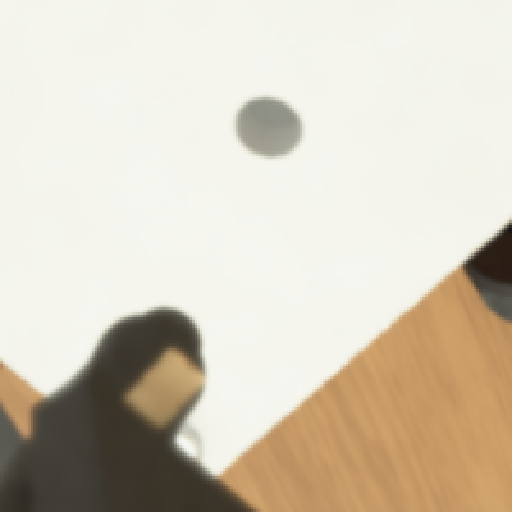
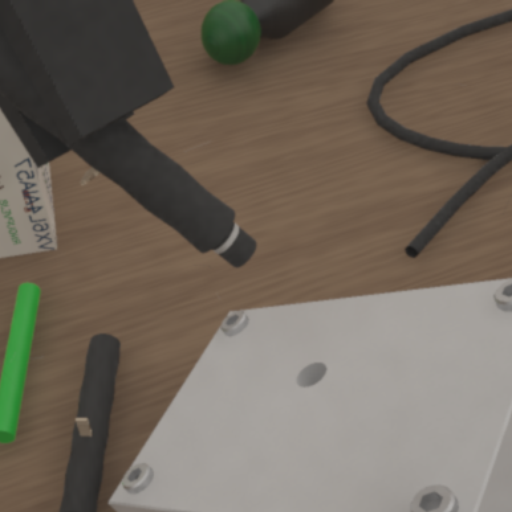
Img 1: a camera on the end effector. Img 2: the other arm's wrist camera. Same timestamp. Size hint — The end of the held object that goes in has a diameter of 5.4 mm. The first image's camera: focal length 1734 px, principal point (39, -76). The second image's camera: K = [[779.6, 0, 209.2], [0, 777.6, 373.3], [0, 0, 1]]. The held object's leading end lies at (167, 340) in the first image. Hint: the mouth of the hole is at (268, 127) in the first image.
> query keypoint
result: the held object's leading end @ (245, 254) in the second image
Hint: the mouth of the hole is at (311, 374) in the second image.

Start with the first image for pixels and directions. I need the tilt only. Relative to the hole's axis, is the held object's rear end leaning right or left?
left
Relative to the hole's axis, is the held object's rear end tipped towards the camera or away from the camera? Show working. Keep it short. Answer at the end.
If it were straight, the held object would be seen about 37° from end-on
It's seen about 23° from end-on
Its rear end leans 37 - 23 = 14° towards the camera, so its tip points away from the camera
=> towards
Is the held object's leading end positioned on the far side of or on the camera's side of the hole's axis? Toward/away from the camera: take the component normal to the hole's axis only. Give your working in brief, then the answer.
The first image: tip at (167, 340), hole at (268, 127)
The second image: tip at (245, 254), hole at (311, 374)
Let g be the gap along the axis, d the offset away from the first image's camera, and s the offset to the right in the first image
s ≈ -2.4 mm
In the first image it looks 17.3 mm out along the axis: 0.5 g + 0.87 d + 0.01 s = 17.3
In the second image it looks 21.6 mm out along the axis: 0.82 g - 0.23 d + 0.53 s = 21.6
Solving: g = 28.8 mm, d = 3.3 mm
=> far side
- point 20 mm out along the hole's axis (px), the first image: (230, 249)
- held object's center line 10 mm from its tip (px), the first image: (136, 389)
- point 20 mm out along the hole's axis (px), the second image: (256, 294)
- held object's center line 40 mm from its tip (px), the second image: (33, 83)
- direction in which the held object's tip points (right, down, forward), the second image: [0.73, 0.51, 0.45]
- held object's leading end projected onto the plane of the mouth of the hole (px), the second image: (328, 377)
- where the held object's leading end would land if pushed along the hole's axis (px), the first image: (232, 150)
